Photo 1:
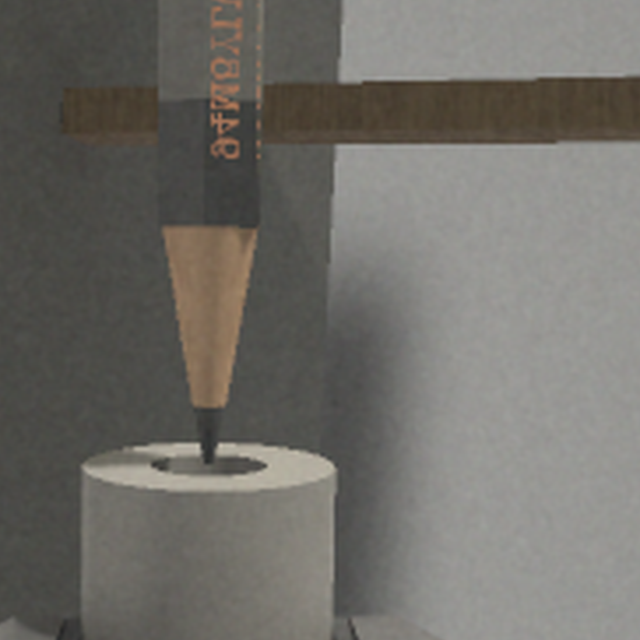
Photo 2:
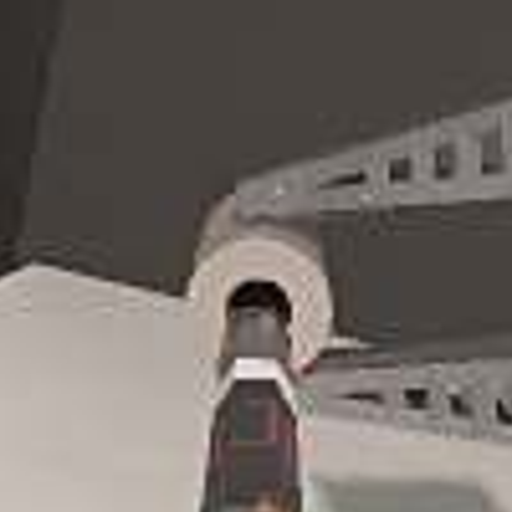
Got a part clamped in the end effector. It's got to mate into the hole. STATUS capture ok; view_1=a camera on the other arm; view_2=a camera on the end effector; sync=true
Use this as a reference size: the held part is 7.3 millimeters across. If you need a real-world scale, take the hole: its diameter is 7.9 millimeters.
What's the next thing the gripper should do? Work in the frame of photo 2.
It's lined up and straight, so guide it straight in.
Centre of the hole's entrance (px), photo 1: [208, 464]
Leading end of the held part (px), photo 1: [208, 462]
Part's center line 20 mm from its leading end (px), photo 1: [210, 163]
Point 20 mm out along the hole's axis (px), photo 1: [210, 166]
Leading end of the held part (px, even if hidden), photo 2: [258, 311]
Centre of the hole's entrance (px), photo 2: [258, 311]
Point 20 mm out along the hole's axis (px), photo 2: [257, 343]
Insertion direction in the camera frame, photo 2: [0.00, -0.19, 0.98]
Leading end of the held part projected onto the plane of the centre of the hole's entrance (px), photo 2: [258, 311]
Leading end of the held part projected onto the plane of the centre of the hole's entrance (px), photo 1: [208, 464]
